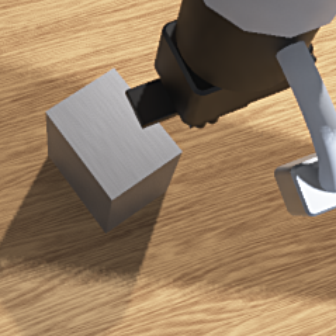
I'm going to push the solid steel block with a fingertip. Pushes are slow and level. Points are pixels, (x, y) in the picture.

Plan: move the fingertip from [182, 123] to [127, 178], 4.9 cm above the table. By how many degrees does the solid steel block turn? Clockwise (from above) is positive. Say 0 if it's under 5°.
45
